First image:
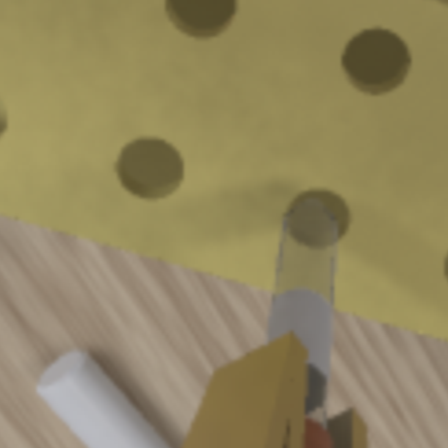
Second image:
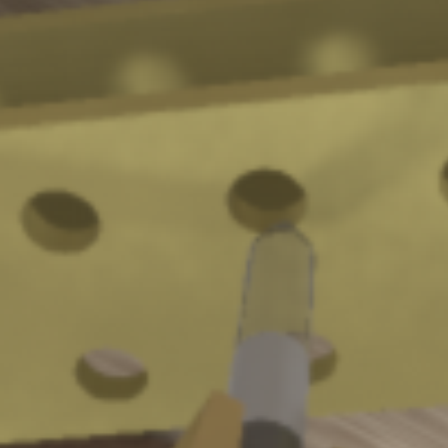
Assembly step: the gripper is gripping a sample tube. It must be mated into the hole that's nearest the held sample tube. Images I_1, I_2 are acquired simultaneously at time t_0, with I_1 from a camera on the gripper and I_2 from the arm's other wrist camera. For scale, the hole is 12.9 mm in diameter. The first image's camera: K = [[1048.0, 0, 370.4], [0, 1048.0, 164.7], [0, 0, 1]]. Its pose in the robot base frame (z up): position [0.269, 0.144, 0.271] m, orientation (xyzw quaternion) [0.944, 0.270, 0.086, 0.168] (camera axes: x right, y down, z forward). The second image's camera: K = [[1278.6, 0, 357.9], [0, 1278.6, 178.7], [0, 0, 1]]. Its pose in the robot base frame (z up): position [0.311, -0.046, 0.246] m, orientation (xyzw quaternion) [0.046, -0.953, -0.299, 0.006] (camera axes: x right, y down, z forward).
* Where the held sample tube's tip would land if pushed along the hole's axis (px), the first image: (312,198)
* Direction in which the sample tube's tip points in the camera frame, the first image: [0.00, -0.46, 0.89]
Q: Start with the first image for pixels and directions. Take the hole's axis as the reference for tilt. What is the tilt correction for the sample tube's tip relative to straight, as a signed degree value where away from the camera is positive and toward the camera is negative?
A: +5.9°
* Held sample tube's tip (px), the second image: (284,227)
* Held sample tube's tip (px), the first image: (312,203)
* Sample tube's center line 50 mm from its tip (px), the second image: (264,427)
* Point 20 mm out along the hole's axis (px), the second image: (257,282)
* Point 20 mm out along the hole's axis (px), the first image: (320,264)
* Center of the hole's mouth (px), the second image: (267,202)
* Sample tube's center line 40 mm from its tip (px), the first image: (300,326)
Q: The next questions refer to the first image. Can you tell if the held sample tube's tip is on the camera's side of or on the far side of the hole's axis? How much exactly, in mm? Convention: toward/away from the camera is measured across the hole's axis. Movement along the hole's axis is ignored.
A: Camera's side, 4 mm
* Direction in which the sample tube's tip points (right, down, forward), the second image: [0.00, -0.46, 0.89]
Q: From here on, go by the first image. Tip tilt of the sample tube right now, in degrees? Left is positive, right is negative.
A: -4.3°
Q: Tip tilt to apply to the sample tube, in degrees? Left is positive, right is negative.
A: +4.3°
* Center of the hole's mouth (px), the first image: (317,218)
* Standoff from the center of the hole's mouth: 2 mm
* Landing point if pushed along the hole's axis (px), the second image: (285,219)
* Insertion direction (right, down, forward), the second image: [0.02, -0.57, 0.82]
